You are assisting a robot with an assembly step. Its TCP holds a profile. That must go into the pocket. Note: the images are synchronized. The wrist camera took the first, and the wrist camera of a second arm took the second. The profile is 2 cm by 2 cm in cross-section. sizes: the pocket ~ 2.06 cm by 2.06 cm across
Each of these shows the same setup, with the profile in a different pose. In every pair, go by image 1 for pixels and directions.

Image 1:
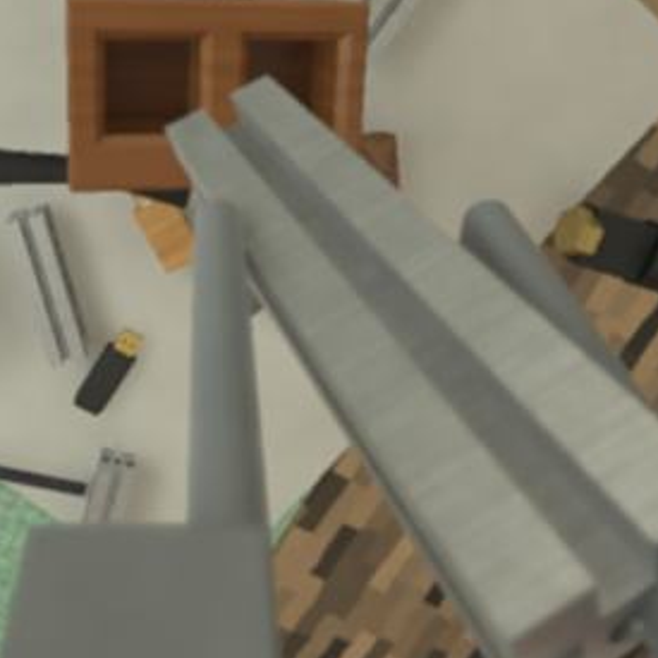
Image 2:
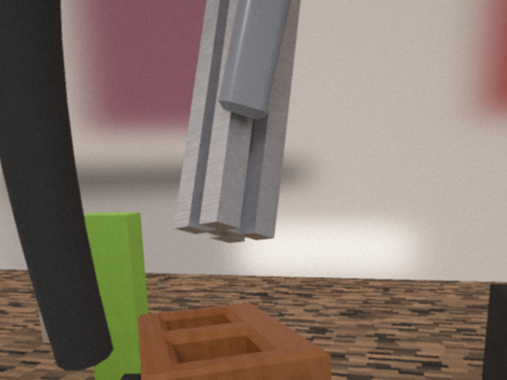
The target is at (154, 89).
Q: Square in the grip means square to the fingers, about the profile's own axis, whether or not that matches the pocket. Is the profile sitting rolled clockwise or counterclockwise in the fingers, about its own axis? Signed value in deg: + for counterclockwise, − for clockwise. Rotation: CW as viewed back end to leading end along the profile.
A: 21
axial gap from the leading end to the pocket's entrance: 0.0270 m

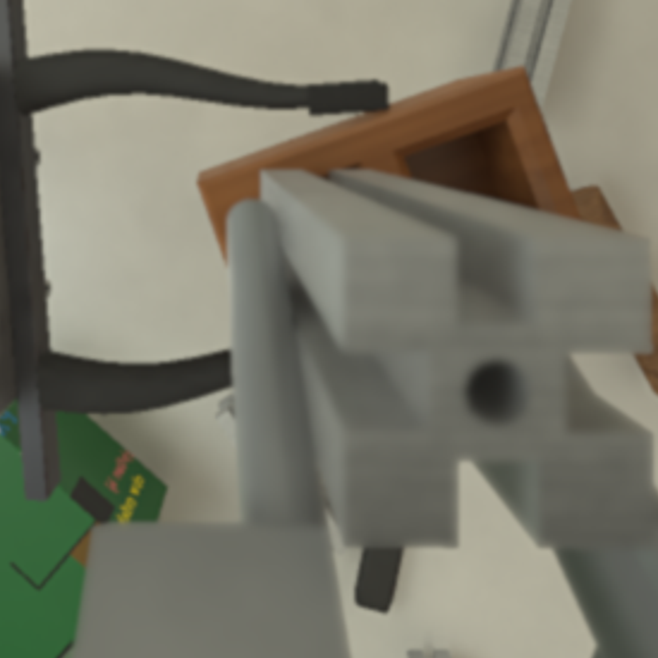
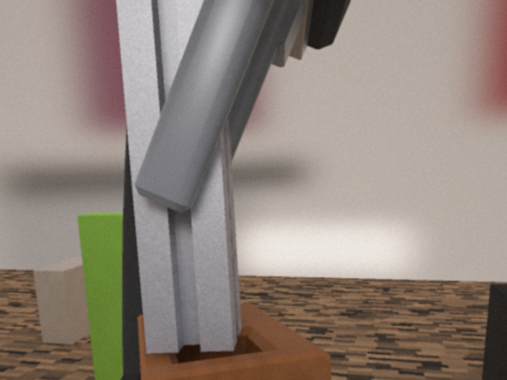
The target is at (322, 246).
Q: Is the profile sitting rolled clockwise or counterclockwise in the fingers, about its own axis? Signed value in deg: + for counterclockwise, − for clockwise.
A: 0
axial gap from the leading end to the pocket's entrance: 0.0015 m
